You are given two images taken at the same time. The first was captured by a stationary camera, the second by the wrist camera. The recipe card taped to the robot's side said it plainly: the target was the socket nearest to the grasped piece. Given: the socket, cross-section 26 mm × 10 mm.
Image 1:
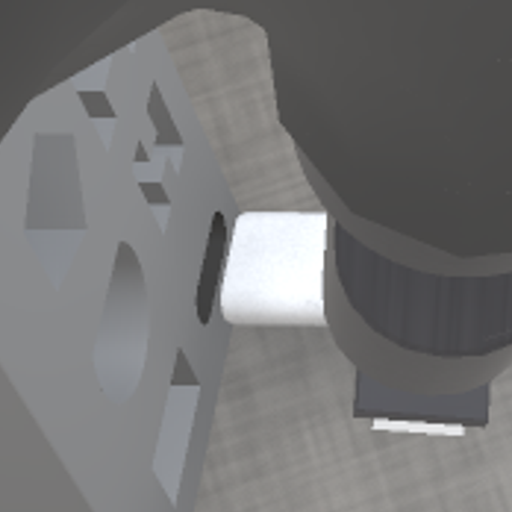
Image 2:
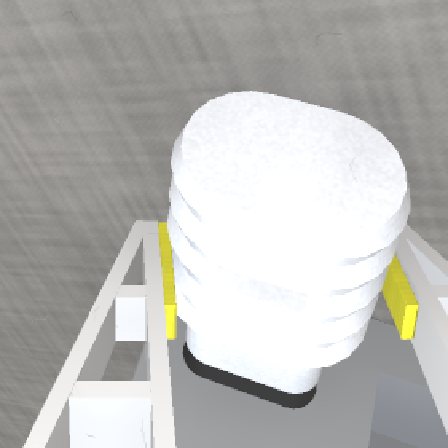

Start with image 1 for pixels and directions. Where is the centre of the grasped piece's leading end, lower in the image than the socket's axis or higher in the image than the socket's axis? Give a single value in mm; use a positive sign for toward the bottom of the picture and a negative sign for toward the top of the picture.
0

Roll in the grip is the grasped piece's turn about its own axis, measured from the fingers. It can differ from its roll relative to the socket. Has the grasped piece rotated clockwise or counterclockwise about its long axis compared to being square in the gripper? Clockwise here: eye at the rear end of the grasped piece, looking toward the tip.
Clockwise
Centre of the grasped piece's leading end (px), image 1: (234, 267)
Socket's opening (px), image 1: (211, 267)
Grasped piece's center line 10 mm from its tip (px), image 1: (282, 268)
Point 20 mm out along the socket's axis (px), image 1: (307, 269)
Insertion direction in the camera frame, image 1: [-1.00, -0.02, 0.08]
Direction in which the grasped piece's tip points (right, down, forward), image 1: [-1.00, -0.02, 0.08]
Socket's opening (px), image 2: (248, 367)
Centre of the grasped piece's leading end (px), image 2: (251, 355)
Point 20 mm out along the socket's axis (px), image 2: (259, 314)
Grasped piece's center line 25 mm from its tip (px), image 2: (265, 284)
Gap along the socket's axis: 5 mm
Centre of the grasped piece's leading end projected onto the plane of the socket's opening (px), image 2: (248, 367)
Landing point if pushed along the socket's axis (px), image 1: (211, 267)

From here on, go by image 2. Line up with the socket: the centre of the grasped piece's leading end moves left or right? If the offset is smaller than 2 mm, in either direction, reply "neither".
neither
